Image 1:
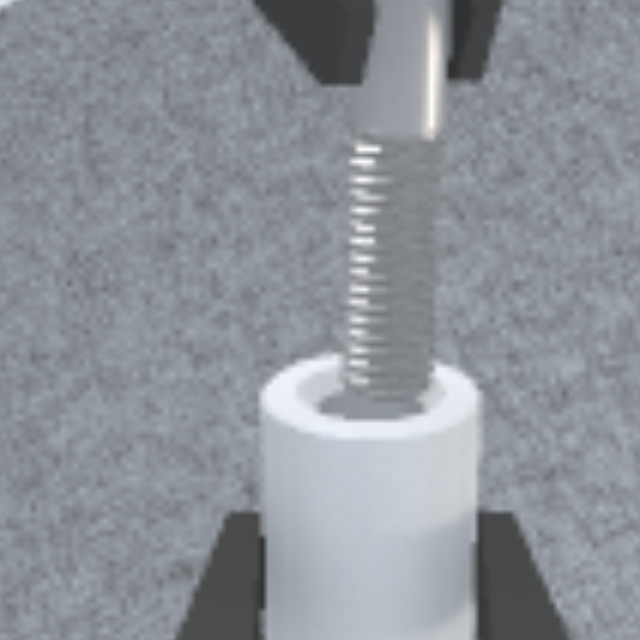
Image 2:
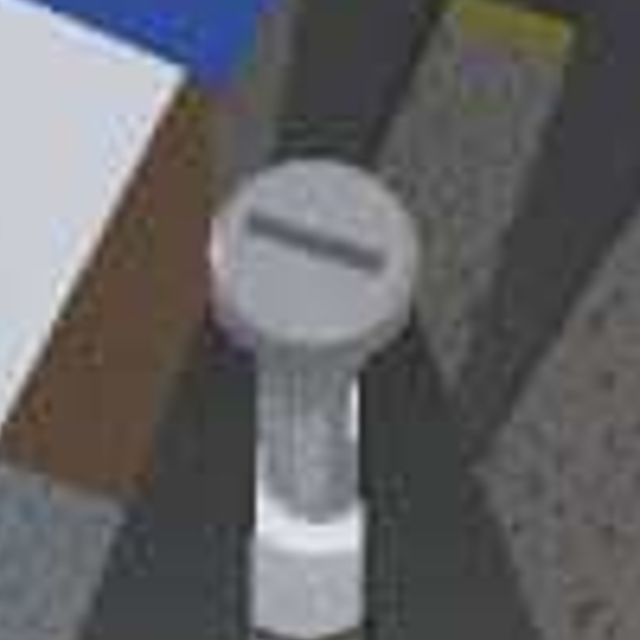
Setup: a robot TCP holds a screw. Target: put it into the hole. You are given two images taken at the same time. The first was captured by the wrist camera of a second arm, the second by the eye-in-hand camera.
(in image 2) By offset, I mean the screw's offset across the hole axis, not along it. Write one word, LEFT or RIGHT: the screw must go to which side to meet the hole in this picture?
RIGHT
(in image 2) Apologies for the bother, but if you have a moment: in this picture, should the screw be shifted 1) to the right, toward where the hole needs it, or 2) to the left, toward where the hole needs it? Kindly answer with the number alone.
1
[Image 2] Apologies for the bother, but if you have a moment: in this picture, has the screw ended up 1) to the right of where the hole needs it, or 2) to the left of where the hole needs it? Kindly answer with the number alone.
2
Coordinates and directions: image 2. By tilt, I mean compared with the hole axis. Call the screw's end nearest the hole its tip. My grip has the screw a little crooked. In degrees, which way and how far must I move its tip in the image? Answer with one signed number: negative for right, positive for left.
2°
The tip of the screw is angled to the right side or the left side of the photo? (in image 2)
It is angled to the right side.
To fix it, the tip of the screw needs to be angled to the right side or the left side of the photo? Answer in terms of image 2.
It needs to be angled to the left side.
